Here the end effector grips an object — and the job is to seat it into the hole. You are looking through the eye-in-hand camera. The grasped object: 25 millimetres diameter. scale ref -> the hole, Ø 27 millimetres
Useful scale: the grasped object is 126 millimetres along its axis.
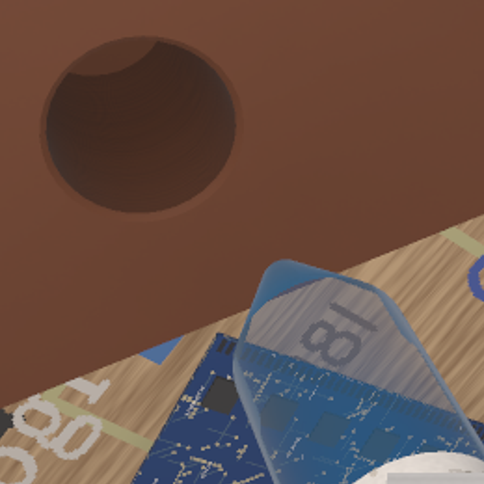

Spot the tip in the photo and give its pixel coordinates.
(283, 277)

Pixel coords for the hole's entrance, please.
(144, 132)

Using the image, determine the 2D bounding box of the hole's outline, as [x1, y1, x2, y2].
[46, 42, 237, 216]

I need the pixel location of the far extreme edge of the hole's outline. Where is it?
(180, 207)

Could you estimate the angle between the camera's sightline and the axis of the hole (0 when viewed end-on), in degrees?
25°

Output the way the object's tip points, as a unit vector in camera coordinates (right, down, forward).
[-0.36, -0.52, 0.77]

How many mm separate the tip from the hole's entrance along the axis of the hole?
10 mm

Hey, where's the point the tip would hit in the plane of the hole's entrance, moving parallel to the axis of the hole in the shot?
(267, 245)

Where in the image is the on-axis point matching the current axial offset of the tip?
(156, 162)

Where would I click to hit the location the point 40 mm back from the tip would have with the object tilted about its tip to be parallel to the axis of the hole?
(358, 428)

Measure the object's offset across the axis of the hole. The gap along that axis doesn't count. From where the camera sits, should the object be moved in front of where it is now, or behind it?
in front

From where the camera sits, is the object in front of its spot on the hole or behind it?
behind

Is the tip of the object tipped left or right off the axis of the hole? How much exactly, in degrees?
0°
